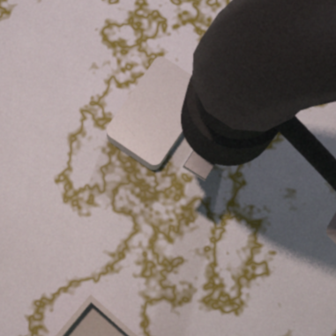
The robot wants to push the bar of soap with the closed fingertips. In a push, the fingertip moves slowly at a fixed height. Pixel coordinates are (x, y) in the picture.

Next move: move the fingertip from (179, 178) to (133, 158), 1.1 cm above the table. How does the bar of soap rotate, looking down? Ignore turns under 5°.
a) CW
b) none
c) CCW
a
